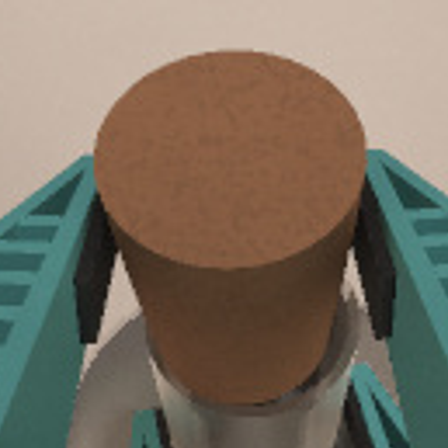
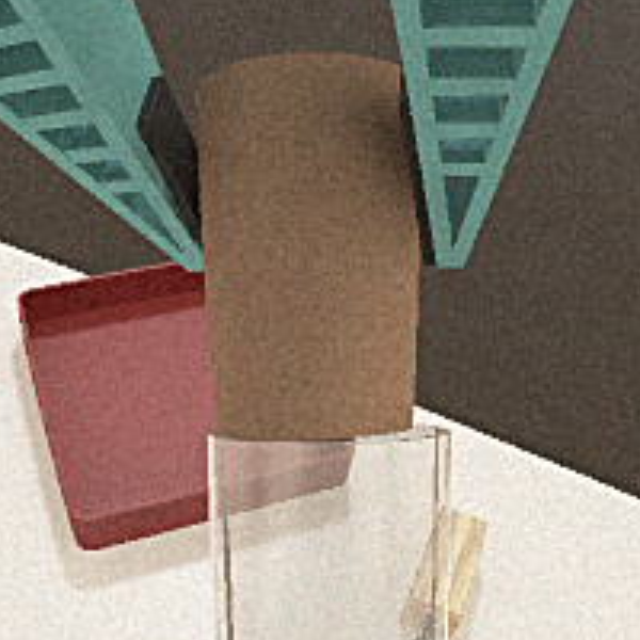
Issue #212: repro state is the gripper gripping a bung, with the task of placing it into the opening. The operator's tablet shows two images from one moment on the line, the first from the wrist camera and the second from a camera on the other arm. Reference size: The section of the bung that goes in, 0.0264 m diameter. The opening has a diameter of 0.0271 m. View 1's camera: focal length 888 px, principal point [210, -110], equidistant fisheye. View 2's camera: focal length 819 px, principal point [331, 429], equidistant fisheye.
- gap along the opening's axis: 0 mm
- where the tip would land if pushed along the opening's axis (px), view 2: [315, 431]
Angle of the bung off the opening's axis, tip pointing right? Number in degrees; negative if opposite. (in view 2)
1
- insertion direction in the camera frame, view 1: [0.04, 0.81, 0.59]
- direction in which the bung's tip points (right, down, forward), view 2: [0.03, 0.99, 0.10]
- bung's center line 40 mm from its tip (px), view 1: [230, 164]
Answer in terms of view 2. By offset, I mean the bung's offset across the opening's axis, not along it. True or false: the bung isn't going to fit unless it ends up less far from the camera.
False
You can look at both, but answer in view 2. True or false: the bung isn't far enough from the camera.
True
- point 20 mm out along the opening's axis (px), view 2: [328, 270]
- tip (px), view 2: [315, 428]
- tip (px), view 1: [242, 326]
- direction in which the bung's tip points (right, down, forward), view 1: [0.06, 0.80, 0.59]
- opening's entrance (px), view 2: [329, 430]
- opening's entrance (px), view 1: [252, 319]
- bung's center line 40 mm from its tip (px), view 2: [307, 110]
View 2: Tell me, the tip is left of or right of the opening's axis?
left
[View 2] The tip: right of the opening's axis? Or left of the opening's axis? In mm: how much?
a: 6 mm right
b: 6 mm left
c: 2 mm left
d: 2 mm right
c
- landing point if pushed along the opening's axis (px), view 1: [242, 327]
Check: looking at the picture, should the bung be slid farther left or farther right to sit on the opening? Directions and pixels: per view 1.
Farther right
